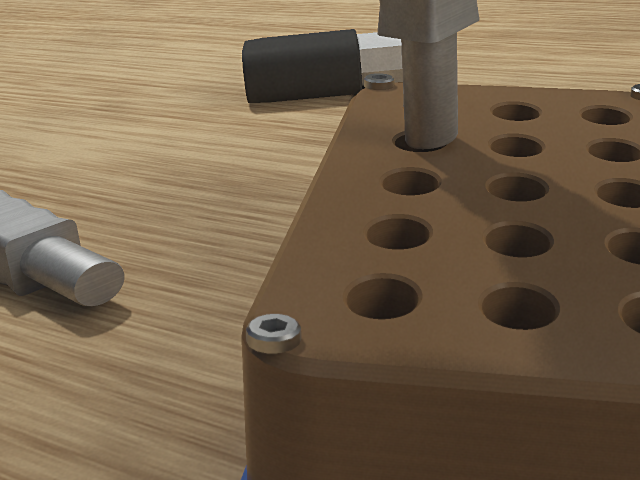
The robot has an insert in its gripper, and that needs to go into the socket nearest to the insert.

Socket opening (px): (420, 140)
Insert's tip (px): (431, 138)
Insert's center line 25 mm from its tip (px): (428, 9)
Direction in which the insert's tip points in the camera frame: [0.07, 0.89, 0.46]
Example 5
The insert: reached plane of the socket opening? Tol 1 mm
Yes
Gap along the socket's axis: 1 mm
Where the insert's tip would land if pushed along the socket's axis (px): (431, 142)
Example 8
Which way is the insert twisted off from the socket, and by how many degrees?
Clockwise, 29.1°
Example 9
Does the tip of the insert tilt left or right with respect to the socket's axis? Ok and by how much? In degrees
Right, 3.5°
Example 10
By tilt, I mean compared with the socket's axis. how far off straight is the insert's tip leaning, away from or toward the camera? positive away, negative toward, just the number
+3.8°
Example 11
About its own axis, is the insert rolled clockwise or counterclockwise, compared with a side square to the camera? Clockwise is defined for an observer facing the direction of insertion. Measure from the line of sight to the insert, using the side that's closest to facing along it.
Clockwise
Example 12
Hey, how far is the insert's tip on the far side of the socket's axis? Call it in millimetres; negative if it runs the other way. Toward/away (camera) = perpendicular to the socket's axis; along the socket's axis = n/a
-1
